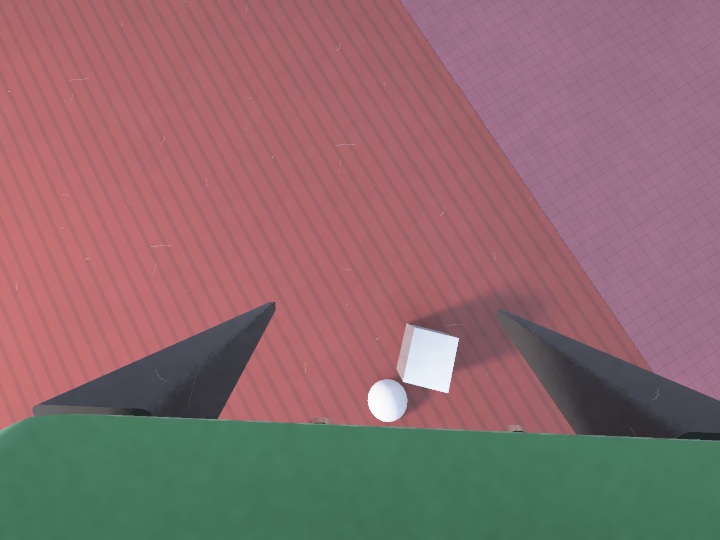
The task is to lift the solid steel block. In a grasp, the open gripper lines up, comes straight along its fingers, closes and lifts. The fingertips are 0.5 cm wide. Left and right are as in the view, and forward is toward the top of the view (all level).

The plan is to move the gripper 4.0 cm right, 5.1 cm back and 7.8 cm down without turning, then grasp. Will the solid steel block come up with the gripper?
No.

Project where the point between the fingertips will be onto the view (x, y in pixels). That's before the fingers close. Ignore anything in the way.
(434, 377)
